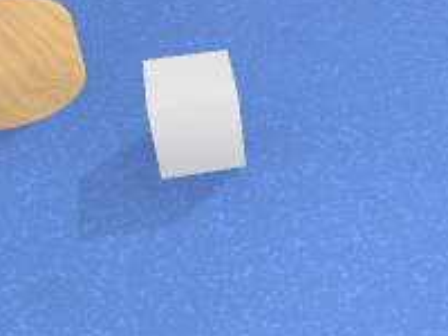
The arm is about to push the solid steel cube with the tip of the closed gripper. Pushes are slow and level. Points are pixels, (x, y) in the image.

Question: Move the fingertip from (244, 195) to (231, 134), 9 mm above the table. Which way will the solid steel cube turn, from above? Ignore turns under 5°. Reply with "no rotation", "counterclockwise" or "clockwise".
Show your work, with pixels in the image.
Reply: In the image, it goes mostly up.
The center of mass is at (194, 113). Projected to the push's height, it's at (197, 129).
The push's line passes right of the center of mass.
Pushing up, right of the center of mass, turns it counterclockwise.
Answer: counterclockwise
